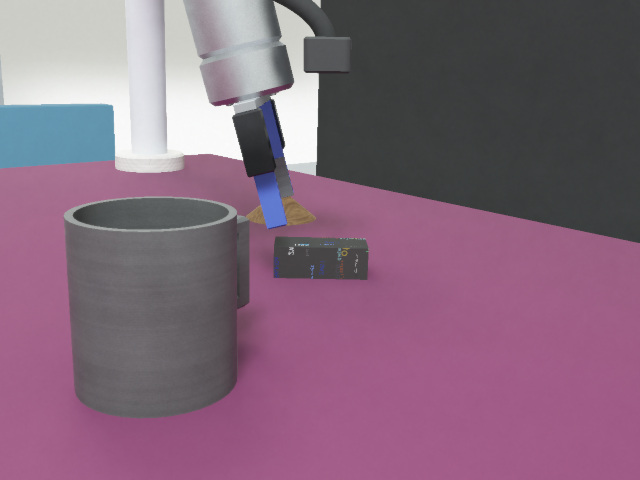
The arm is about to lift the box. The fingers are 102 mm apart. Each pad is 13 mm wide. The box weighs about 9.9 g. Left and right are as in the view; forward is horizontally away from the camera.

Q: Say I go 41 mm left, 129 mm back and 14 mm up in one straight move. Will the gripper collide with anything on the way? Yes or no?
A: Yes
